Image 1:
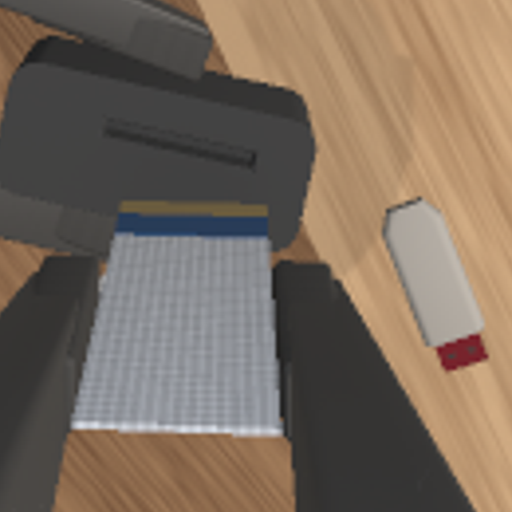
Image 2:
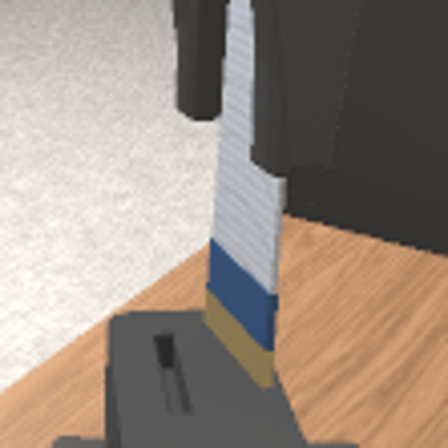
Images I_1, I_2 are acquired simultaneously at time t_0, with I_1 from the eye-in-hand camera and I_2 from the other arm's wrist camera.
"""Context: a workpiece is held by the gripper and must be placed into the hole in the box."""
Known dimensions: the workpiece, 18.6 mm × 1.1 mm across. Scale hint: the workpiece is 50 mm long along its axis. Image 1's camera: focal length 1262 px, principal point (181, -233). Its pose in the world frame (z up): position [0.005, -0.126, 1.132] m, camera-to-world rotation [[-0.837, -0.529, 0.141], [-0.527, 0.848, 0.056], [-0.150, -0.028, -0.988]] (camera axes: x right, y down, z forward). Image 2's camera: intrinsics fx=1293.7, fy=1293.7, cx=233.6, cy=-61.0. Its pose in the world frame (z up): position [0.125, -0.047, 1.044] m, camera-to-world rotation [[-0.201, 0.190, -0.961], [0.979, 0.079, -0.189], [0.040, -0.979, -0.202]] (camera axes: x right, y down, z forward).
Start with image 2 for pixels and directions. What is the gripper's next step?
Swing the workpiece's tail end 3 degrees left, pivoting on its tip. Twist it 12 degrees clockwise, as seen from its tail end. Move the workpiece 7 mm left and 5 mm to the near side. Then slide it straight in.
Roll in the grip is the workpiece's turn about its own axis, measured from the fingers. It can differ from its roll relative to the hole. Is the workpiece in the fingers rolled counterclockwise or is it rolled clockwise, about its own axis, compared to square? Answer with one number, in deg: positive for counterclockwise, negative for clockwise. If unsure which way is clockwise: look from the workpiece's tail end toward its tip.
0
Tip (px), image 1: (193, 206)
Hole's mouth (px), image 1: (178, 144)
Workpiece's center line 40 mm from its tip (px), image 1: (180, 370)
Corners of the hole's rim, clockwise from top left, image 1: (106, 119), (255, 153), (251, 169), (102, 135)
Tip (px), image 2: (235, 352)
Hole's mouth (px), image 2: (172, 370)
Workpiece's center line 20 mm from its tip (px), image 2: (249, 174)
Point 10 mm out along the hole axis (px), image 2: (175, 279)
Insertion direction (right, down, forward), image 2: [-0.03, 1.00, 0.08]
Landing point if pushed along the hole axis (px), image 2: (235, 354)
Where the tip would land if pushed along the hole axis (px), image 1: (194, 206)
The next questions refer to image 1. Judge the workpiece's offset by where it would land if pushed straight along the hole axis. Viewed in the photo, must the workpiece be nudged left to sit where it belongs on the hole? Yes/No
Yes
